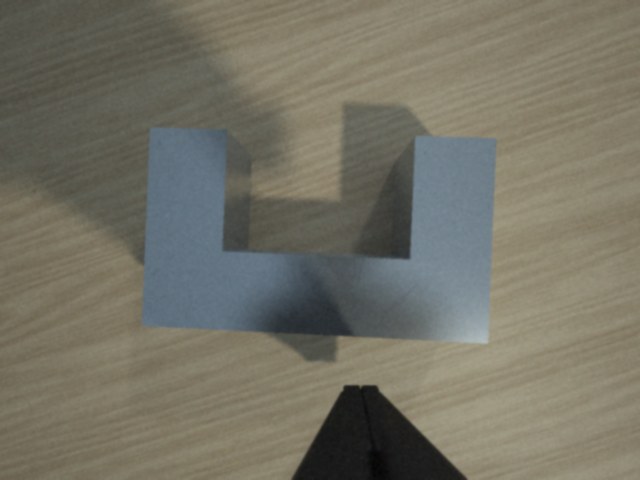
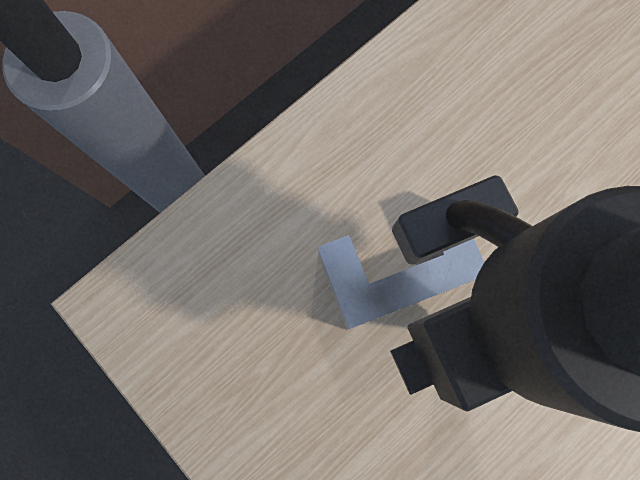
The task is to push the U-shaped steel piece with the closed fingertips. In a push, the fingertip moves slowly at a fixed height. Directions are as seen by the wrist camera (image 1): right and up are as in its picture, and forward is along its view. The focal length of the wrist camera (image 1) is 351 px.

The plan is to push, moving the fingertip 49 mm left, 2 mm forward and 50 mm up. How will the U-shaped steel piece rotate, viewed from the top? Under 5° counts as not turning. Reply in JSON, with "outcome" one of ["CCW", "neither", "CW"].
{"outcome": "CW"}

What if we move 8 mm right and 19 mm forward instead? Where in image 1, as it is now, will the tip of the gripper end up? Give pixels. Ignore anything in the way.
[374, 381]

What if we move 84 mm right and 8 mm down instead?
[602, 426]
